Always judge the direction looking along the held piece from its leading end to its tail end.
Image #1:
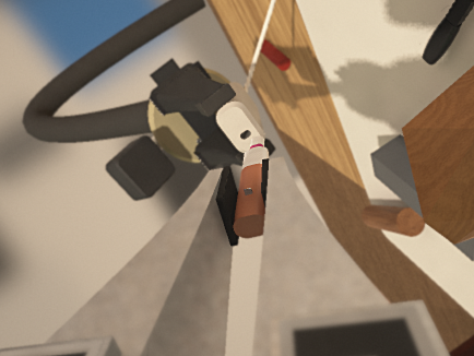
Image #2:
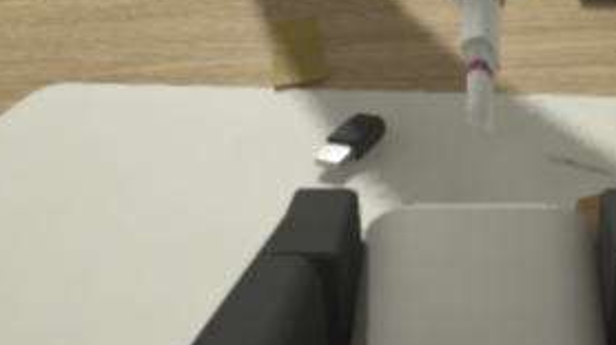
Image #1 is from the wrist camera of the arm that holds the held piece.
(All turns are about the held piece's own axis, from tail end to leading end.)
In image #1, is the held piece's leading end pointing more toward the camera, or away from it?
away
